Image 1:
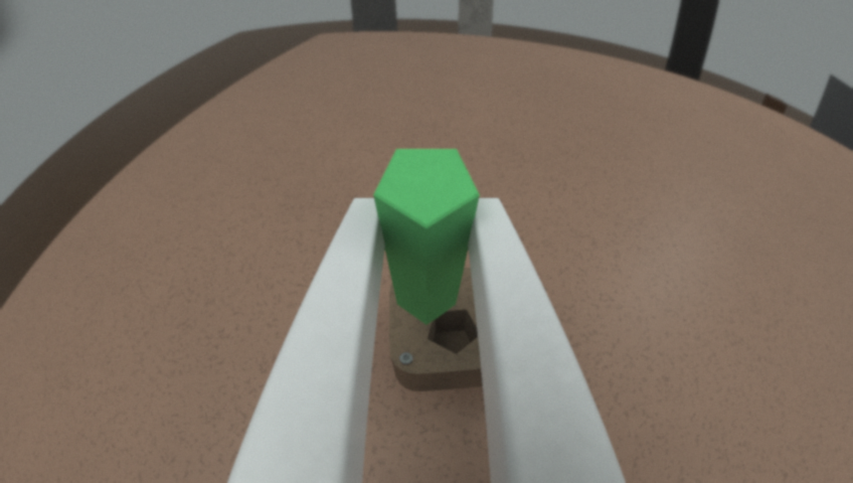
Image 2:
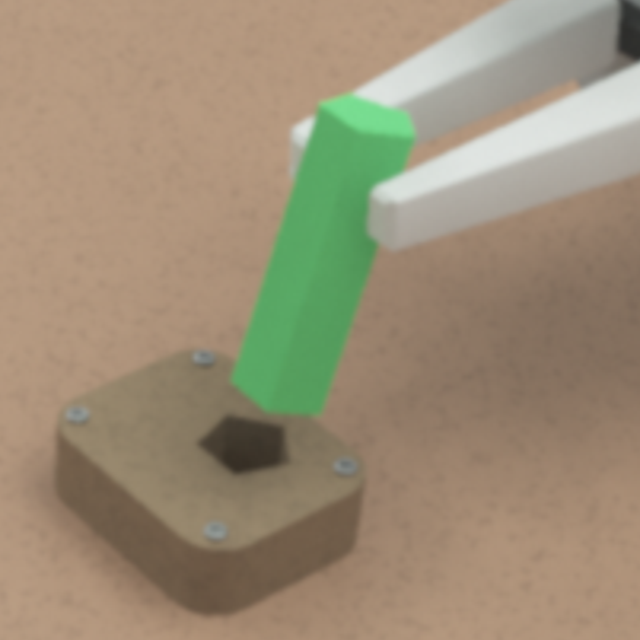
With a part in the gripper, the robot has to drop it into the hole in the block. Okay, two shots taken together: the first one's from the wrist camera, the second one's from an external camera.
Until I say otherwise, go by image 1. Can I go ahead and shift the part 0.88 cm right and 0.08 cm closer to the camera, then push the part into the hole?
No. Tilt the part's back end 16° farther from the camera, pivoting on its leading end. Twist it 4° counterclockwise, as seen from its back end. Then make that move, and guide it straight in.
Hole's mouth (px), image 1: [453, 329]
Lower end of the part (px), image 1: [426, 296]
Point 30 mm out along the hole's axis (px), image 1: [456, 275]
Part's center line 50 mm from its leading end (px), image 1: [426, 203]
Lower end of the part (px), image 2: [278, 394]
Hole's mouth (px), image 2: [246, 444]
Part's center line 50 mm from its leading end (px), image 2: [359, 150]
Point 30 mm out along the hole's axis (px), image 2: [259, 319]
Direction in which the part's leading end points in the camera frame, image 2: [-0.21, 0.87, 0.45]
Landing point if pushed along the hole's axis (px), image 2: [270, 471]
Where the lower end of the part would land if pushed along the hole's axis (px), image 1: [427, 327]
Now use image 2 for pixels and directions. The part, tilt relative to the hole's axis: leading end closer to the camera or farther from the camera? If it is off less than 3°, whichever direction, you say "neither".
Closer
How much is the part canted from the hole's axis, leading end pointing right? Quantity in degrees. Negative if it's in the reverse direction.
-11
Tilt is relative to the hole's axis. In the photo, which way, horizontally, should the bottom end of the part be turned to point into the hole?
Right
